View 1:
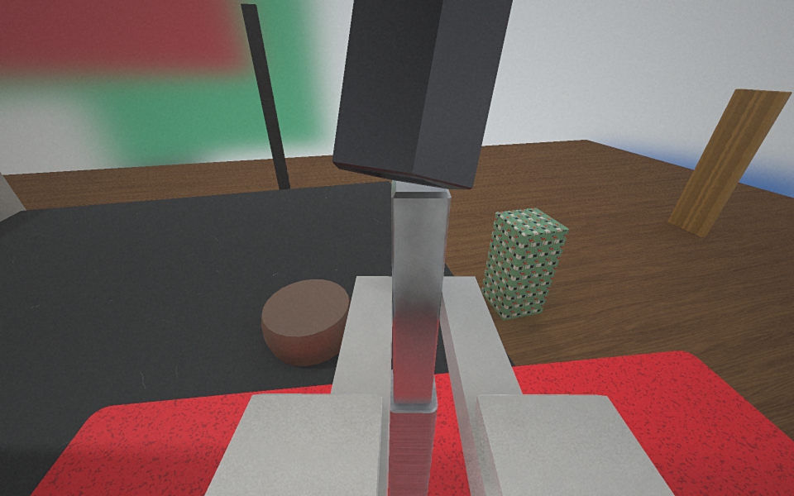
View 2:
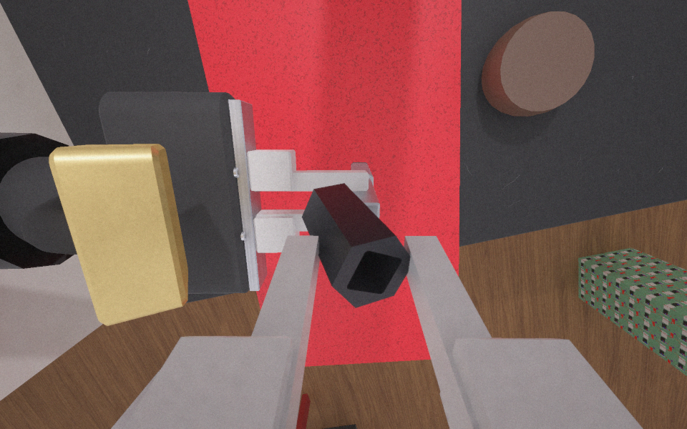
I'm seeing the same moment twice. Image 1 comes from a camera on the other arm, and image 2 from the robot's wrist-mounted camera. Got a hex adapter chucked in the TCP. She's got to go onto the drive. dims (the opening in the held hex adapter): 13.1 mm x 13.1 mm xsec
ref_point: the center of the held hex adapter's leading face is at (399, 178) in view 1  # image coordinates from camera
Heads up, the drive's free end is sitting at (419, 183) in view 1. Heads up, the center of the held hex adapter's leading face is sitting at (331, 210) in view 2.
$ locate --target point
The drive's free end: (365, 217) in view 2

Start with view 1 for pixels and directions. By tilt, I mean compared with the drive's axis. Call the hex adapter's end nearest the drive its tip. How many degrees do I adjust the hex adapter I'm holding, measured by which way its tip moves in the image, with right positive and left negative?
9°
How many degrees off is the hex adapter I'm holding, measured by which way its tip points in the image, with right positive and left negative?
-9°
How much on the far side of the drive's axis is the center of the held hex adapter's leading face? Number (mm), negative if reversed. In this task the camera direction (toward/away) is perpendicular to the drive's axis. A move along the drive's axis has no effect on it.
-14.7
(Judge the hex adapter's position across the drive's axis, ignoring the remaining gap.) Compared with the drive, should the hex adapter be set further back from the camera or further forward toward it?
Further back
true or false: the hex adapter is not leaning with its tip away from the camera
true
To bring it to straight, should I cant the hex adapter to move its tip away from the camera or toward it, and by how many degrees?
Tip away from the camera, 22°
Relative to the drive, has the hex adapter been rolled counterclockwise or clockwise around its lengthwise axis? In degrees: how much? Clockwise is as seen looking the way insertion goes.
Clockwise, 24 degrees
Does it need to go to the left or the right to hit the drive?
right
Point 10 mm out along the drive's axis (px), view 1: (421, 136)
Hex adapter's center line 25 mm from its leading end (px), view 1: (426, 20)
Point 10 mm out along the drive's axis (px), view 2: (366, 224)
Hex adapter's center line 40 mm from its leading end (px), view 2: (370, 266)
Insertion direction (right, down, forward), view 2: [0.04, -0.28, 0.96]
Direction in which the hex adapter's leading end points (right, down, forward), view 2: [-0.32, -0.43, 0.84]
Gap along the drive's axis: 6.0 mm
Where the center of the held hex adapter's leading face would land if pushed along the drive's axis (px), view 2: (332, 206)
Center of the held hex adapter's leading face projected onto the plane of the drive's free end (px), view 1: (398, 209)
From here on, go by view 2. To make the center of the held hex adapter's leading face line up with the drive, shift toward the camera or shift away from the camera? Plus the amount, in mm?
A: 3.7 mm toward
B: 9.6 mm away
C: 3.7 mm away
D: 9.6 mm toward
C
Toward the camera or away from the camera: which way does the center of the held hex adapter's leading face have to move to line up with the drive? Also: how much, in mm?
Away, 3.7 mm
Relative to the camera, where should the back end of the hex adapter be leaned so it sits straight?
Toward the camera
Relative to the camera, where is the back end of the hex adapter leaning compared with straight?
Away from the camera
